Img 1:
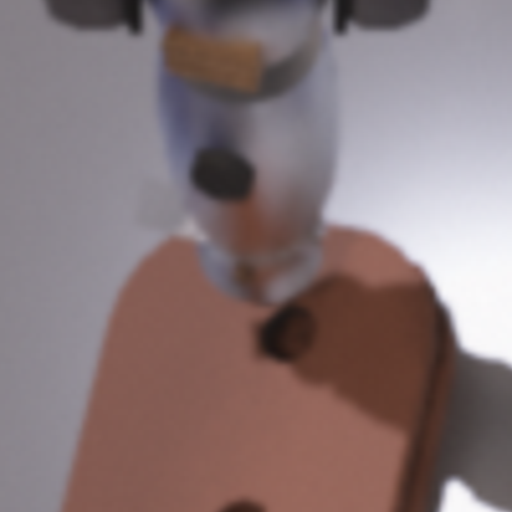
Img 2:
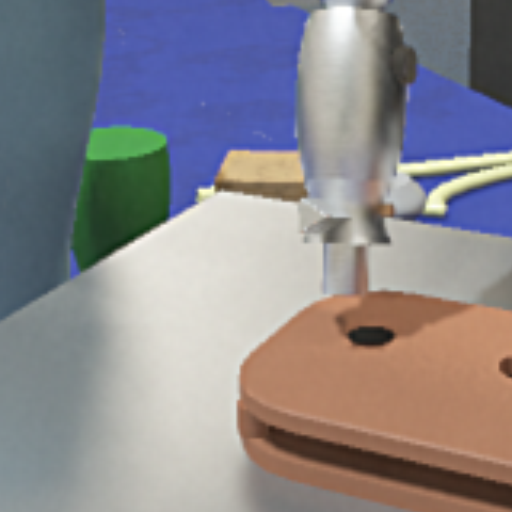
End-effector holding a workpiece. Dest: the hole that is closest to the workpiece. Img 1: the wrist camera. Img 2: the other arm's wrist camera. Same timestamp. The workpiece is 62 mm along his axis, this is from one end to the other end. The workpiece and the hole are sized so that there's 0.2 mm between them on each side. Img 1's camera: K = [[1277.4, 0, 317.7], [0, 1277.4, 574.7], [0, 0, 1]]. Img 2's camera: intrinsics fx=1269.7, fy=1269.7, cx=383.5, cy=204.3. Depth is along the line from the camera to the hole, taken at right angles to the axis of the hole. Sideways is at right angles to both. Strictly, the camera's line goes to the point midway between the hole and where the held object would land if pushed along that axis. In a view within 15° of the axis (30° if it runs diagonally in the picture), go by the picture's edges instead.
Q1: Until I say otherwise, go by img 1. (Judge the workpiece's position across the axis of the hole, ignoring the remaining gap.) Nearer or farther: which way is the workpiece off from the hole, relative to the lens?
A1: Farther

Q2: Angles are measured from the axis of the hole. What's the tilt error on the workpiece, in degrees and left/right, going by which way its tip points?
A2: 18° left
